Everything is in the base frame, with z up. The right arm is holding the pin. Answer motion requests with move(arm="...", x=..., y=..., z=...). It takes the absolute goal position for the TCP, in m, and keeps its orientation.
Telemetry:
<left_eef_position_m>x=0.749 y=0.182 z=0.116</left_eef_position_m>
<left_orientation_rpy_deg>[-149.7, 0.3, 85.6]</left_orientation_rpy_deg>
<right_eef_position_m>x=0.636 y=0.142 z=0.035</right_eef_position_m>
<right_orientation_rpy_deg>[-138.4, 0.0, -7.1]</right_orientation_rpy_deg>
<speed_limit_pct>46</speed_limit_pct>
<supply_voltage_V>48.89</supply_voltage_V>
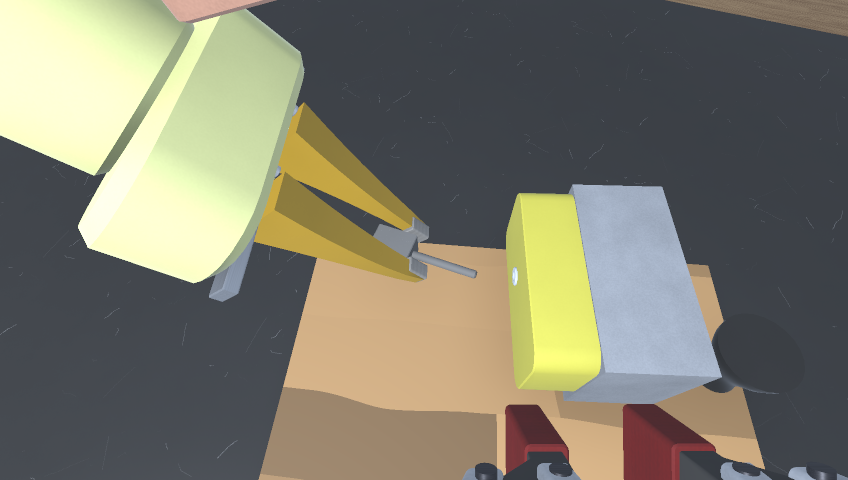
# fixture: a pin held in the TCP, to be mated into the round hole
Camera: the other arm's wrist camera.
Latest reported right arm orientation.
[-138.4, 0.0, -7.1]
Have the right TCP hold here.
move(arm="right", x=0.636, y=0.142, z=0.035)
